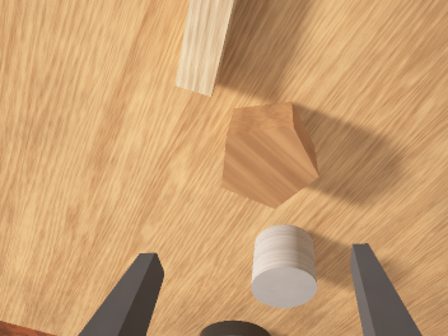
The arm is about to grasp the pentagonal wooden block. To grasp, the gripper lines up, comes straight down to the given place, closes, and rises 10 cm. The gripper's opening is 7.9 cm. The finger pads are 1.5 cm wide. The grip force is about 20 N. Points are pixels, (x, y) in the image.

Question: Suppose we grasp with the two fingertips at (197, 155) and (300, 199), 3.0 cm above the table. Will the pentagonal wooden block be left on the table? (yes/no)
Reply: no
